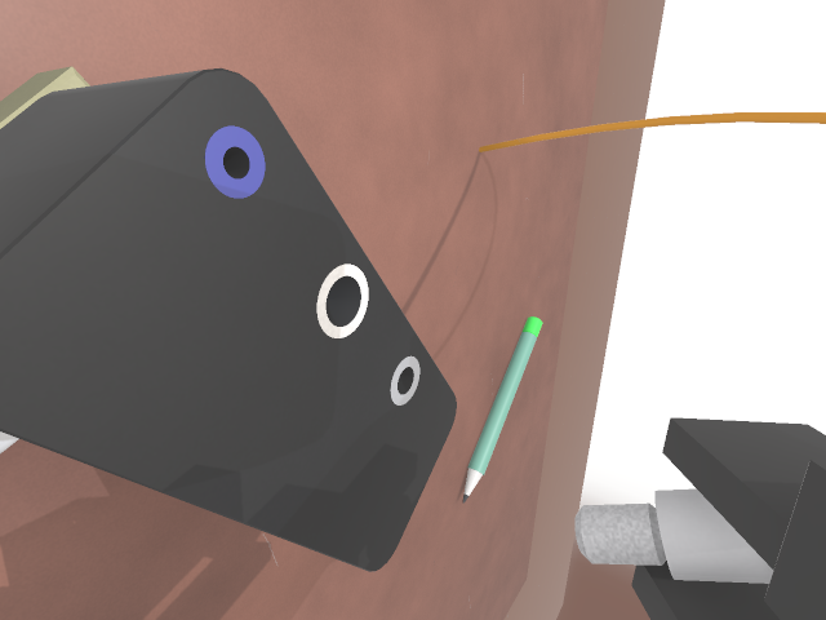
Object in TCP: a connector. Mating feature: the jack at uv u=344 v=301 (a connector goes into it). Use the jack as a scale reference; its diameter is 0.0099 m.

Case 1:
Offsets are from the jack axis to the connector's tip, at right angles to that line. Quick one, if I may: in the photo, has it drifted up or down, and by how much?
Down, 25.7 mm

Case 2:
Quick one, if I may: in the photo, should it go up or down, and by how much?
Up, 25.7 mm

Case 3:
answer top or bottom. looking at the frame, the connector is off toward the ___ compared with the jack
bottom

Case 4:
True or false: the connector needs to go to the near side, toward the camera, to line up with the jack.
True

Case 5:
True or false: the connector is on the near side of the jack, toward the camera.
False

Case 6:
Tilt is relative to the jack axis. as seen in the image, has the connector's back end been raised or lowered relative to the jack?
it's been raised.

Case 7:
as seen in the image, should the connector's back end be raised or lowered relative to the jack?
it should be lowered.
